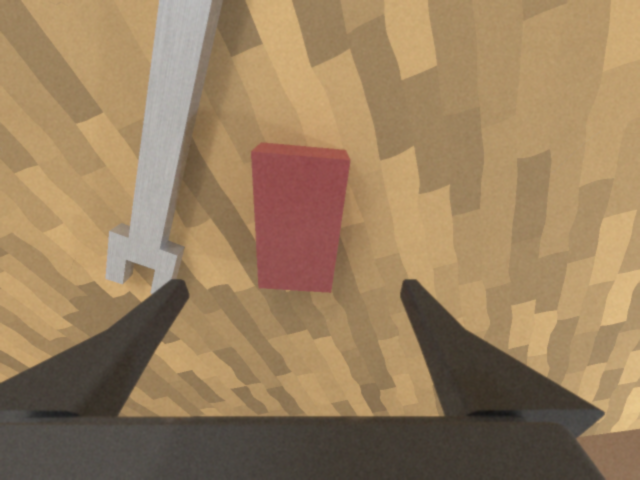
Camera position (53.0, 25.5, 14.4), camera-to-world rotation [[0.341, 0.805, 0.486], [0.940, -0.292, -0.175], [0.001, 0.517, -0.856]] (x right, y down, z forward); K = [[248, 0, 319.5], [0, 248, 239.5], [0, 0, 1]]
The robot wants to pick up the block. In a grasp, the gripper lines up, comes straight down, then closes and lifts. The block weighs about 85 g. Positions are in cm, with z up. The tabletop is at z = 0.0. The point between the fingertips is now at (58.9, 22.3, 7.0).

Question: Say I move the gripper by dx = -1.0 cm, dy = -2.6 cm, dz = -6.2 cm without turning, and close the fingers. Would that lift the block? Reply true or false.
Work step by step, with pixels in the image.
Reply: Open fingertips: (187, 217) and (325, 217)
Their height above the table: 0.8 cm
Way in: a finger hits the block at (333, 223).
Answer: false

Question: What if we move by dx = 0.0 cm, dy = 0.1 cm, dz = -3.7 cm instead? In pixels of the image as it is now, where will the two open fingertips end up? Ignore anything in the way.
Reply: (222, 238) and (383, 238)

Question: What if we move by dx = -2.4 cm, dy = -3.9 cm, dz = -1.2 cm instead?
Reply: (84, 251) and (288, 251)

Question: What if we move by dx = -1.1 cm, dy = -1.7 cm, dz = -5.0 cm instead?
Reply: (191, 220) and (342, 219)

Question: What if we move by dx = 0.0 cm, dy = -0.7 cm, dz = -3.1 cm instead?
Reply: (203, 249) and (369, 249)

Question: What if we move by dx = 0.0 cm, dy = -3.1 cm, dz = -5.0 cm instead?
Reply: (180, 243) and (323, 243)

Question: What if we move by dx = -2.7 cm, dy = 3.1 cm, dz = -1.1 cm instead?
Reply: (229, 189) and (466, 189)

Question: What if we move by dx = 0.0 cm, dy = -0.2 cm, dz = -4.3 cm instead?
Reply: (220, 234) and (376, 234)

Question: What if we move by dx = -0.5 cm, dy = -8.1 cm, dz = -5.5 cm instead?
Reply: (112, 255) and (246, 255)
